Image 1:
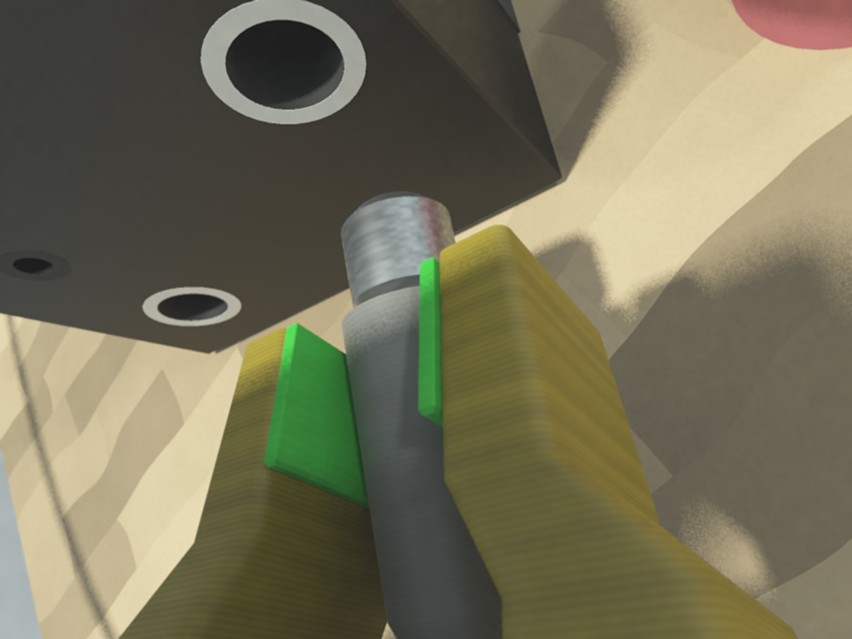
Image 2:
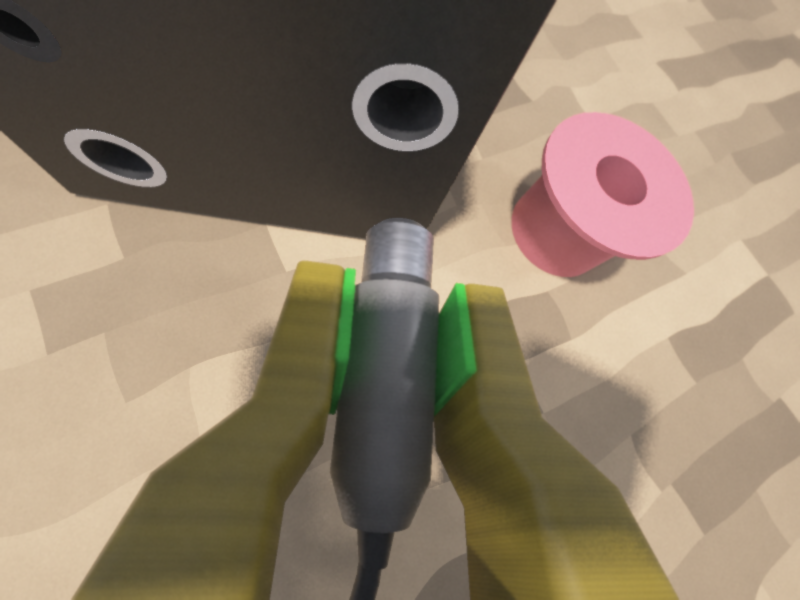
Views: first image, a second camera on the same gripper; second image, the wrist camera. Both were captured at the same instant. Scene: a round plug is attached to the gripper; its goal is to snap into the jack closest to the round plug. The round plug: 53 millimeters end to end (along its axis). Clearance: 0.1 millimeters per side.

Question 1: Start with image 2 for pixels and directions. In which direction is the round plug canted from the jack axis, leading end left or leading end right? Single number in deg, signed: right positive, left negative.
1

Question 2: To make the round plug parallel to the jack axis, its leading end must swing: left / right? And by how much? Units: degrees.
left, 1 degree

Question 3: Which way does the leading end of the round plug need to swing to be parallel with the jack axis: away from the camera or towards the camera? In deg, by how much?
away, 2 degrees

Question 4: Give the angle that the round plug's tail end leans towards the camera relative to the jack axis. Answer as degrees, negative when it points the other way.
-2

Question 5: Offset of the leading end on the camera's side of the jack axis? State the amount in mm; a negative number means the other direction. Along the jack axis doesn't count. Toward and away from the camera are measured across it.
-13.5

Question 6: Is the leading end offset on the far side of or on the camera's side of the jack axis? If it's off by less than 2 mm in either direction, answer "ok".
far side
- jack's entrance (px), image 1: (286, 68)
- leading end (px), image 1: (393, 212)
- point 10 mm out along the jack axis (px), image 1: (293, 134)
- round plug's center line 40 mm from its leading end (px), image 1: (458, 544)
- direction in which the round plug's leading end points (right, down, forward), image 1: [-0.19, -0.93, 0.32]
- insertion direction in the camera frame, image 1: [-0.18, -0.92, 0.36]
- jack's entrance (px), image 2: (405, 113)
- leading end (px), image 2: (400, 229)
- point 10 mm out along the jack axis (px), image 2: (401, 157)
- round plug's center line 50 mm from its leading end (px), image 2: (378, 502)
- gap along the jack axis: 16.5 mm
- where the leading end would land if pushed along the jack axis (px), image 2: (405, 163)
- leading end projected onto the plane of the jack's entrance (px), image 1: (374, 110)

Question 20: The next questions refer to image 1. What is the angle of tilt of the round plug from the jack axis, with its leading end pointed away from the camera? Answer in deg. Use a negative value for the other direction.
-2
